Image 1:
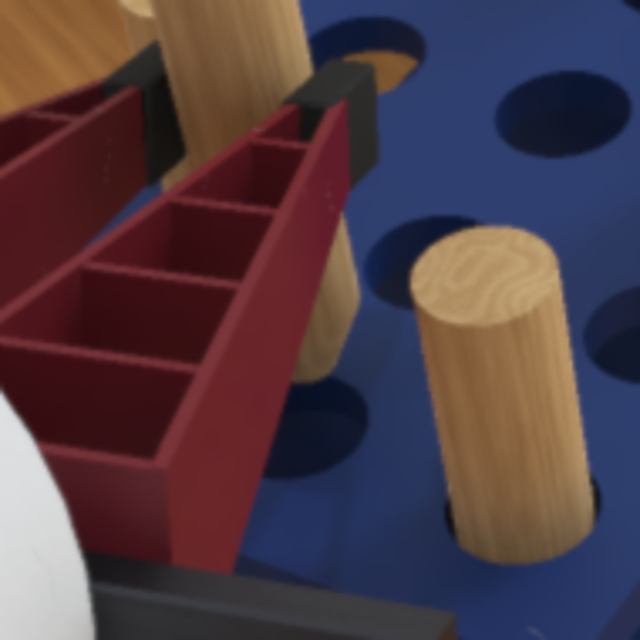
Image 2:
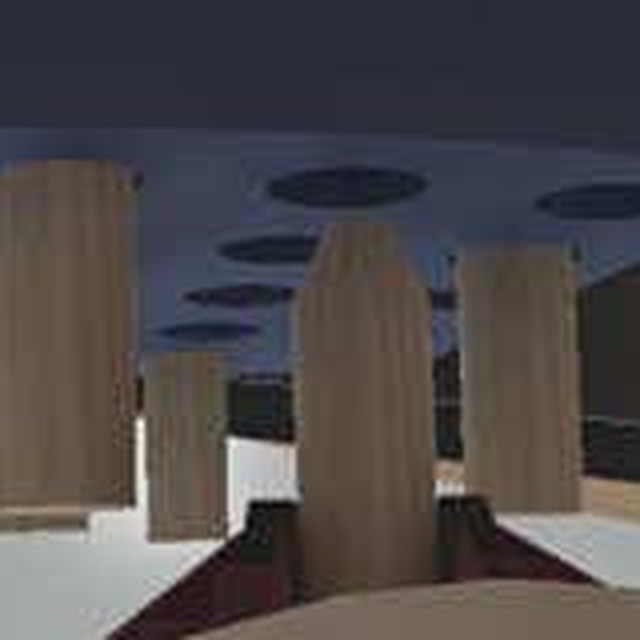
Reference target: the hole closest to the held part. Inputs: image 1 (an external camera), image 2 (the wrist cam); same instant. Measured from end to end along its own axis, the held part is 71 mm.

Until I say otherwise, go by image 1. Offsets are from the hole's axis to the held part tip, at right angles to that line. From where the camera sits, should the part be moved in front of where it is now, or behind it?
in front
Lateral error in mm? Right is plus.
3 mm
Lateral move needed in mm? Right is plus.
-3 mm
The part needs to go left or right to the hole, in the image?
Left
